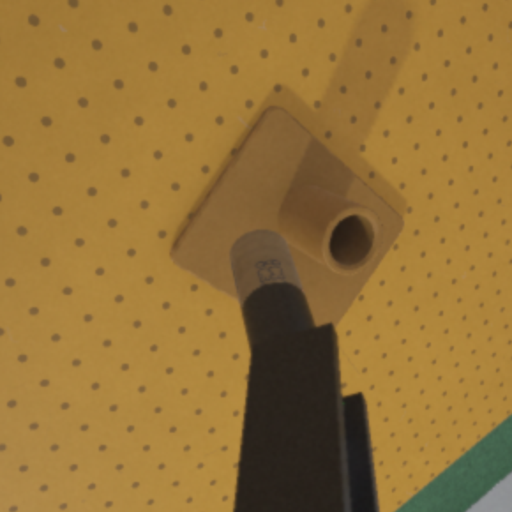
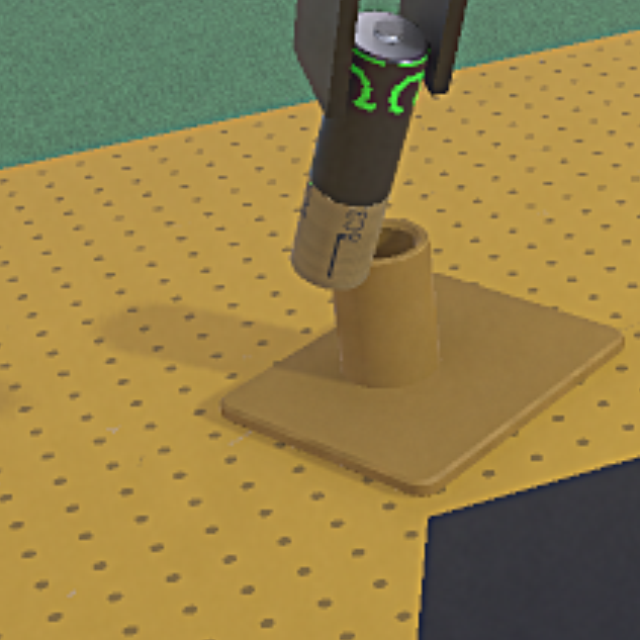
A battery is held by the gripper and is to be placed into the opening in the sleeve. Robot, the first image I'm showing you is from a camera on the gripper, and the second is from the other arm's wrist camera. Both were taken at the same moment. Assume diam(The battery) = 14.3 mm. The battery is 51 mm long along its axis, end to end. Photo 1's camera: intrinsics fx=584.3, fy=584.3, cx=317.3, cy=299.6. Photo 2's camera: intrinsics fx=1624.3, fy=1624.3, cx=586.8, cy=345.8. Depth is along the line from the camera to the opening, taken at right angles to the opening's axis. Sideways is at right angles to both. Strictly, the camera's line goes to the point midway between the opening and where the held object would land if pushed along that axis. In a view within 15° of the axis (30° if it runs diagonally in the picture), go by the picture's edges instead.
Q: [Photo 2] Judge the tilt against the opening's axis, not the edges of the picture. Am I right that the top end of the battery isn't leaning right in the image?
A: No
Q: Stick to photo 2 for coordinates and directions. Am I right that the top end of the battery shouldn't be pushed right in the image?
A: Yes
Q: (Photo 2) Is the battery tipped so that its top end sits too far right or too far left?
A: right
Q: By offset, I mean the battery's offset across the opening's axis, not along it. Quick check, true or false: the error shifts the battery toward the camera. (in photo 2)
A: True
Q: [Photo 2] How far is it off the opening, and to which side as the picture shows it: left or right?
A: 9.6 mm to the left
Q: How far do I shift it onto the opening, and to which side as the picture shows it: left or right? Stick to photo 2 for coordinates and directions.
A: 9.6 mm to the right
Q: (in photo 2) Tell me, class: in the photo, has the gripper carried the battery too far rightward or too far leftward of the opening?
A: It has carried it too far leftward.
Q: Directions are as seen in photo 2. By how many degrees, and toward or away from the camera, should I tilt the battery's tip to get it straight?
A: 16 degrees, toward the camera.
